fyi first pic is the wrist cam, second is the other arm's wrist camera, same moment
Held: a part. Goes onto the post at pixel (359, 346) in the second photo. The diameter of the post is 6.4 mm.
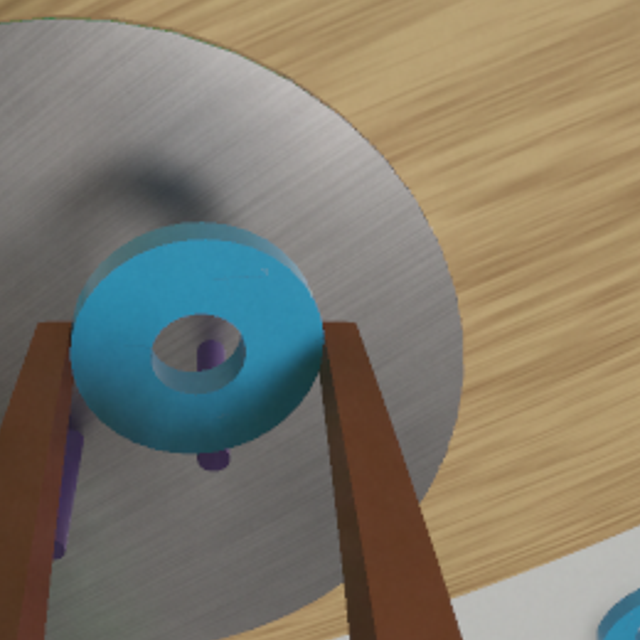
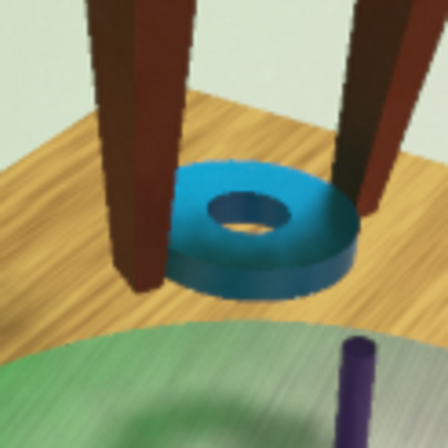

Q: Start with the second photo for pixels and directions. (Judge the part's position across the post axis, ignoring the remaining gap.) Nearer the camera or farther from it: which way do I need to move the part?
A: Nearer the camera.
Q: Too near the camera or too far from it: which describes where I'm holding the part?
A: Too far from it.
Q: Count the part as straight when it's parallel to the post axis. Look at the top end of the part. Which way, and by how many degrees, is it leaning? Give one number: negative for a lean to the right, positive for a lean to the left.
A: -4°
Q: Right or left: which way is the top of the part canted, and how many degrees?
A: Right, 4 degrees
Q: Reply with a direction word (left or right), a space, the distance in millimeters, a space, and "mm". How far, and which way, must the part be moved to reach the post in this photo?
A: right 21 mm
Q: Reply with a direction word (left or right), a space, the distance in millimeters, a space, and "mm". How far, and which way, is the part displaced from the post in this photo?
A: left 21 mm
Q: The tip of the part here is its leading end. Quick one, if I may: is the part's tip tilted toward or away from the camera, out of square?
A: Toward
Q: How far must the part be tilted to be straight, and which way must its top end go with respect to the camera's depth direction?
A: 3 degrees, top end toward the camera
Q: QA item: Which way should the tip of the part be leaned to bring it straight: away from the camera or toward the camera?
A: The tip should be leaned 3° away from the camera.
